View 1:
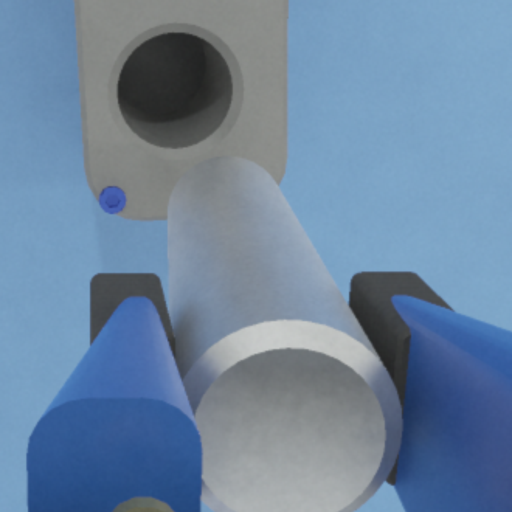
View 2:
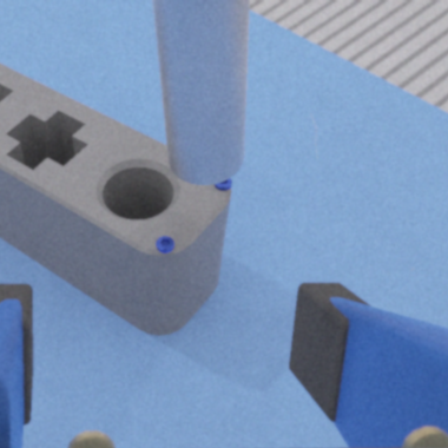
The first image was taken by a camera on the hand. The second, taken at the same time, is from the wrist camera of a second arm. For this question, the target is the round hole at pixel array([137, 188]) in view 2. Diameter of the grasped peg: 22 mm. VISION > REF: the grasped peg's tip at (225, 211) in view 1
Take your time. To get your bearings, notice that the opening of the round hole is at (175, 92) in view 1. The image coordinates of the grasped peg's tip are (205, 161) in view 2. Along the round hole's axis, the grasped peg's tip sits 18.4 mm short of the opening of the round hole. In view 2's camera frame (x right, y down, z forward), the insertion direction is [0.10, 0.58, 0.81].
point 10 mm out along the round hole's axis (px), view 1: (180, 100)
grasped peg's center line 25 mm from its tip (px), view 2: (203, 96)
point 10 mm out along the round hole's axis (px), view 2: (137, 167)
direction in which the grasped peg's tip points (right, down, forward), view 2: [0.19, 0.55, 0.82]
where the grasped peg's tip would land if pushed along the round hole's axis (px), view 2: (202, 202)
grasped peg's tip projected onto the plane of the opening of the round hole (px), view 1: (212, 189)
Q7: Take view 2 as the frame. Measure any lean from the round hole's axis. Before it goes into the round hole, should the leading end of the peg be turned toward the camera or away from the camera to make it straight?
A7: toward
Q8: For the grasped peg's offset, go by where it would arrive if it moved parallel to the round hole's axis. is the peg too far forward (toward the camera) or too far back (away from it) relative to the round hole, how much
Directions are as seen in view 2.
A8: too far forward, 6 mm
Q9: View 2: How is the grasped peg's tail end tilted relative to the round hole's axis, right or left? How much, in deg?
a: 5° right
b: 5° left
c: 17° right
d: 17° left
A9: b
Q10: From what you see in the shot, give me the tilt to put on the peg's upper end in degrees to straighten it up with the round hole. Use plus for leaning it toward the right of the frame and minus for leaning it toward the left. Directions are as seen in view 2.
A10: 5°
